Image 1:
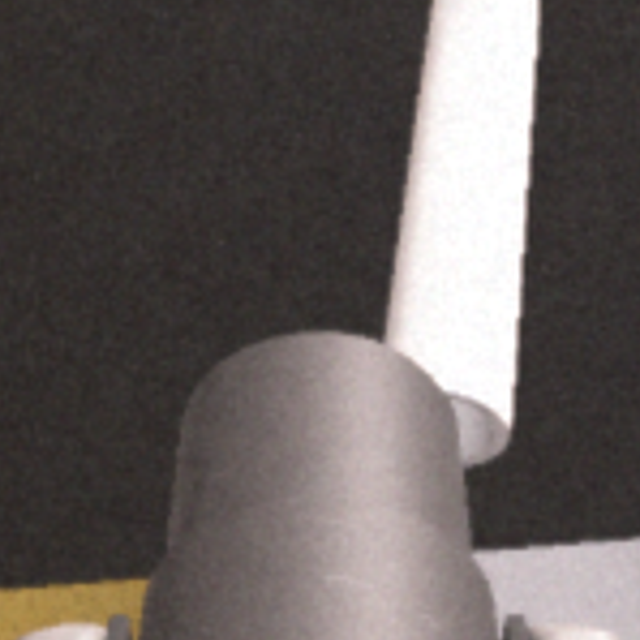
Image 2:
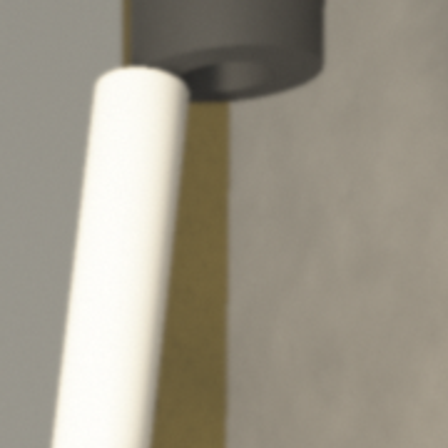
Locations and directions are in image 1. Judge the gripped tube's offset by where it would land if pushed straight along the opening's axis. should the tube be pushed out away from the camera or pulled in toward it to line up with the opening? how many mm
pulled in toward the camera, 1 mm
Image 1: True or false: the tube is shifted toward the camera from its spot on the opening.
False
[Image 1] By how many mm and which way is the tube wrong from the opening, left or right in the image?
12 mm right
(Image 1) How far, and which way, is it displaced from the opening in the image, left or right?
12 mm right
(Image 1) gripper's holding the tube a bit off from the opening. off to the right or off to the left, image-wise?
to the right
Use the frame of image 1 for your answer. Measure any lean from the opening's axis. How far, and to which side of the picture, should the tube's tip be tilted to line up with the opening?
9° to the right
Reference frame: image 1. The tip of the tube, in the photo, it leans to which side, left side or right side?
left
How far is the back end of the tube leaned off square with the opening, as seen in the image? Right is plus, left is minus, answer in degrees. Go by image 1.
9°
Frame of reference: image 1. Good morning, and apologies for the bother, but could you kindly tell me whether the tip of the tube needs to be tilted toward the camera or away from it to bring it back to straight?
Toward
